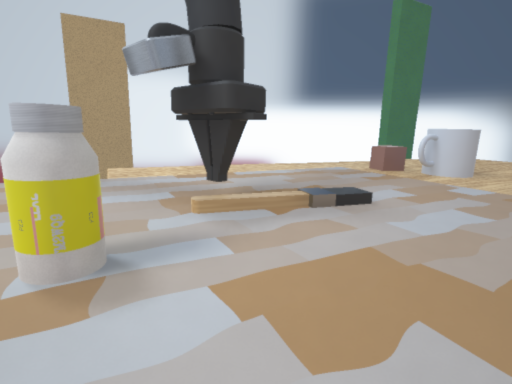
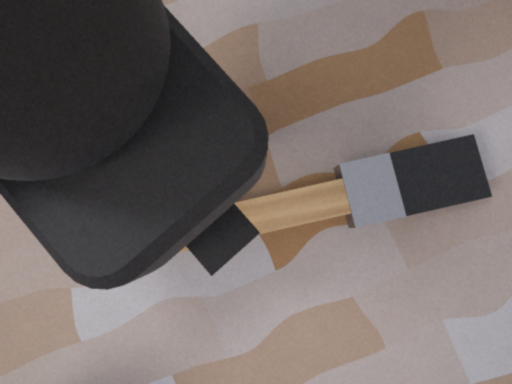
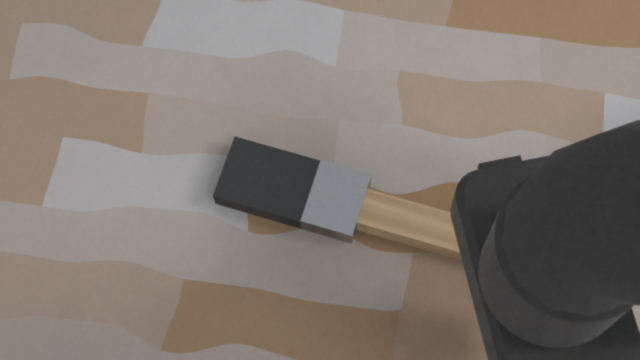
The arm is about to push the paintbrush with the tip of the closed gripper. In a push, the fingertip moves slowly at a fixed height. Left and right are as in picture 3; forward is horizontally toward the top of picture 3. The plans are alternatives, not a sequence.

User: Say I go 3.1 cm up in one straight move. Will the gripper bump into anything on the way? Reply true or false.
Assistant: false

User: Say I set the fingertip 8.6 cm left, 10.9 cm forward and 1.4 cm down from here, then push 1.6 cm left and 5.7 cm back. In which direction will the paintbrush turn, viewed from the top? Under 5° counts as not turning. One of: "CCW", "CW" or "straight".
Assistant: CCW

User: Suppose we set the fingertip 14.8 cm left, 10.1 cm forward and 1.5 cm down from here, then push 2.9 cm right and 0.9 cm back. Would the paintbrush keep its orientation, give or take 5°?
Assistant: Yes

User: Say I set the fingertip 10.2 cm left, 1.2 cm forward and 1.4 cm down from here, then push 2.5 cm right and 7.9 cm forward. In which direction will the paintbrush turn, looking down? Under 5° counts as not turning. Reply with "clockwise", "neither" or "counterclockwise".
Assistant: clockwise

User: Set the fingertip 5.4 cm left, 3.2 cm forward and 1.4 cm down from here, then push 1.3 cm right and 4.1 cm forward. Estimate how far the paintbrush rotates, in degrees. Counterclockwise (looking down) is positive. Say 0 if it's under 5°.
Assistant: 26

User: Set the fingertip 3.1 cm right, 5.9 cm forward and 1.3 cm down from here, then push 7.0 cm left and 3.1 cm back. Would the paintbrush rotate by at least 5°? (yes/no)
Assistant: yes
